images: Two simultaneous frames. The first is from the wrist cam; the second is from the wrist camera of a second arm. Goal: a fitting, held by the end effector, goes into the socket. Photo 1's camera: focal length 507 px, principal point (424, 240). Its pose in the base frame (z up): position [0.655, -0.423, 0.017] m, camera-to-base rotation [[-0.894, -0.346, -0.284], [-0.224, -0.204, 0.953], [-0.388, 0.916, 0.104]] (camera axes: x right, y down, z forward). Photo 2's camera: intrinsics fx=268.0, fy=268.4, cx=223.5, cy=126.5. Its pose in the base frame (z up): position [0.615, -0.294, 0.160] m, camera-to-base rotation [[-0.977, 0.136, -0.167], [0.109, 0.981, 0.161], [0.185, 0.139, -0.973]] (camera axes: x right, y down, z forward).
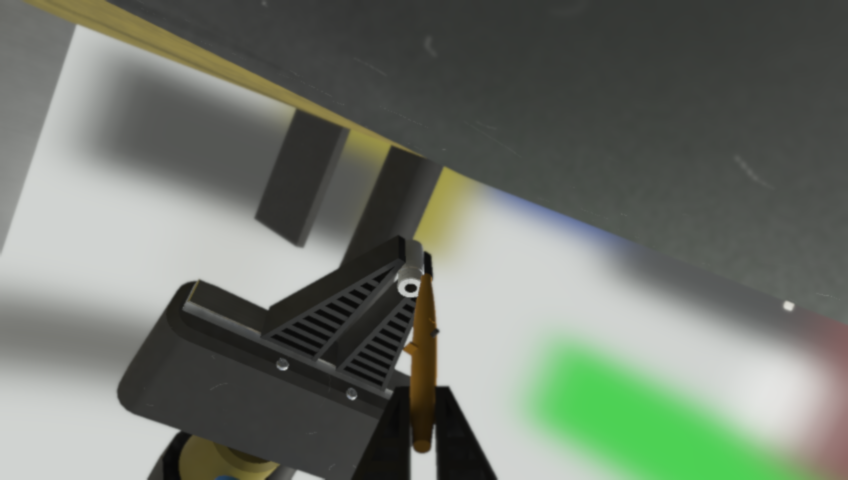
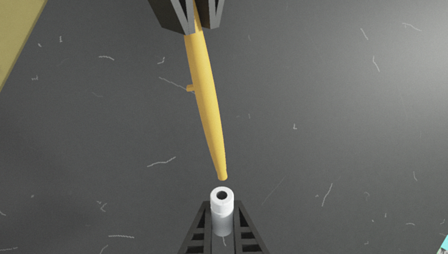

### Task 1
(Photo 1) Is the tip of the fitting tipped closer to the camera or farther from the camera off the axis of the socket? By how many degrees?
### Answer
farther, 11.5°

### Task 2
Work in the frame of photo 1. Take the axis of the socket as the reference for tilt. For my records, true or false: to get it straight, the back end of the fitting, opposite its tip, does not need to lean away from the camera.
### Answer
False
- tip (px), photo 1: (426, 278)
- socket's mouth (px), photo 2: (221, 195)
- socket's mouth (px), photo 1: (410, 288)
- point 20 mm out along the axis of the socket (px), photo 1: (410, 329)
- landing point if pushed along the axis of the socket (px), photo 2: (222, 179)

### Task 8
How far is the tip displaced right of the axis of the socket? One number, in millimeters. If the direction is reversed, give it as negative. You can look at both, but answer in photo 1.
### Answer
6

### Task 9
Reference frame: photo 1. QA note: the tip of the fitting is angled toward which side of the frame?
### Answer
Right
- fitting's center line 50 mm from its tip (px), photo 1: (423, 373)
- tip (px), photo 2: (222, 177)
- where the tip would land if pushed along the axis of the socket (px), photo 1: (426, 275)

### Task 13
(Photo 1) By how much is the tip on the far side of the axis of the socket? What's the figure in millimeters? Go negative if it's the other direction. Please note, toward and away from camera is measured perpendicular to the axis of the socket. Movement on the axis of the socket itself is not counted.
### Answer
-6
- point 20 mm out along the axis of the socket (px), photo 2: (221, 160)

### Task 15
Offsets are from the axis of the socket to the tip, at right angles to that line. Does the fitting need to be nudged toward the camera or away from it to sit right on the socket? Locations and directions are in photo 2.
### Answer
Toward it

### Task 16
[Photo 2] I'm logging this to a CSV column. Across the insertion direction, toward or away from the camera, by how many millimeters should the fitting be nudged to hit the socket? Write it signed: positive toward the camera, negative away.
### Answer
8
